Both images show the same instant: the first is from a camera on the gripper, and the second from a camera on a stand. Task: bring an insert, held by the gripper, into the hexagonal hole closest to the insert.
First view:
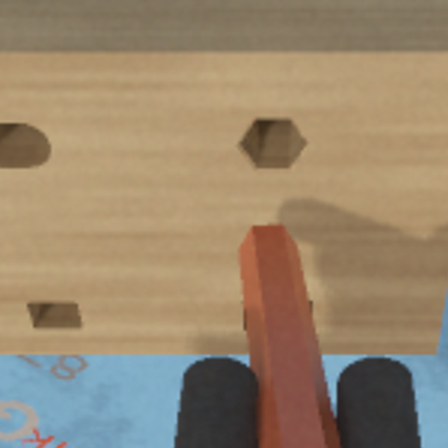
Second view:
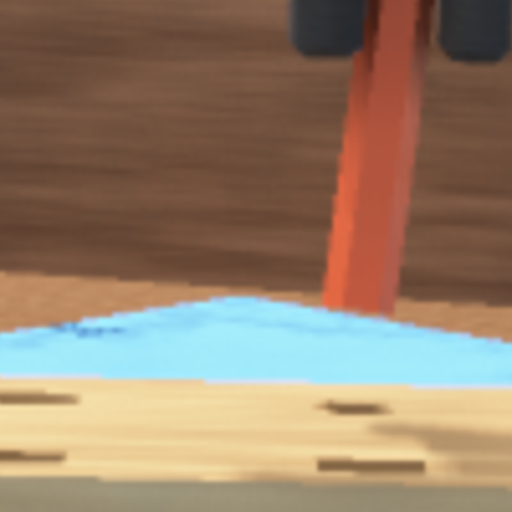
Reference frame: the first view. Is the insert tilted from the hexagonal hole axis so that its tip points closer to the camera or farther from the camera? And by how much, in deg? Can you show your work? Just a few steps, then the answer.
Tip at [267, 247]
30 mm back along its center line: [291, 392]
If it were straight, that would be at [261, 426]
The difference has a component of 30.8 px closer to the camera
At about 5.99 px/mm, that's 30.8 / 5.99 = 5.1 mm
Its back end leans asin(5.1 / 30) = 10° that way, so its tip points farther from the camera
=> Farther, 10°

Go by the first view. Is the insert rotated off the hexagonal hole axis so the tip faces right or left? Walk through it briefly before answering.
Tip at [267, 247]
30 mm back along its center line: [291, 392]
If it were straight, that would be at [261, 426]
The difference has a component of 28.3 px right
At about 9.4 px/mm, that's 28.3 / 9.4 = 3.0 mm
Its back end leans asin(3.0 / 30) = 6° that way, so its tip points left
=> Left

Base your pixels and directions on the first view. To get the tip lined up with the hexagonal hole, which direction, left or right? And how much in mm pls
Right, 0.2 mm

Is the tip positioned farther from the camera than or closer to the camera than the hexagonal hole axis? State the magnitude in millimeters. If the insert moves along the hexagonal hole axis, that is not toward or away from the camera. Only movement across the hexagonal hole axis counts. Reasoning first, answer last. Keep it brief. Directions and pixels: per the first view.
The first view: tip at [267, 247], hexagonal hole at [273, 145]
The second view: tip at [358, 310], hexagonal hole at [357, 406]
Let g be the gap along the axis, d the offset away from the first view's camera, and s the offset to the right in the first view
s ≈ -0.2 mm
In the first view it looks 13.3 mm out along the axis: 0.55 g + 0.83 d = 13.3
In the second view it looks 10.4 mm out along the axis: 0.98 g - 0.19 d = 10.4
Solving: g = 12.2 mm, d = 8.0 mm
=> Farther, 8.0 mm

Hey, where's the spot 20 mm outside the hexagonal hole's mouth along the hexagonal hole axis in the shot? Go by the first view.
[269, 239]

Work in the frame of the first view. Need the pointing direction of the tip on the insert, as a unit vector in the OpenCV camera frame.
[-0.11, -0.55, 0.83]

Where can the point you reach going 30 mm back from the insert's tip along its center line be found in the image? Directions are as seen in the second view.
[393, 38]

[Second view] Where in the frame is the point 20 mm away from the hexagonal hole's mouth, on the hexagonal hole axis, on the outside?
[362, 228]

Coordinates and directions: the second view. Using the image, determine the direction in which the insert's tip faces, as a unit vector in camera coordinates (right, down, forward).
[-0.13, 0.99, -0.08]

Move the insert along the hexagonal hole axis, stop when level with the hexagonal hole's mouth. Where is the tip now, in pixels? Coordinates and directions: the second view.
[355, 420]

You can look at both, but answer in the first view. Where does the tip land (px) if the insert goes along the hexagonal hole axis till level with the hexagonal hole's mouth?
[269, 192]

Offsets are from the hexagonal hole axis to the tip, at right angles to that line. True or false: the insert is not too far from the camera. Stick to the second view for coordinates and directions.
True

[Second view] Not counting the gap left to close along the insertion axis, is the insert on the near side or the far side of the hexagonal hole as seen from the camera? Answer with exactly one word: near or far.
near
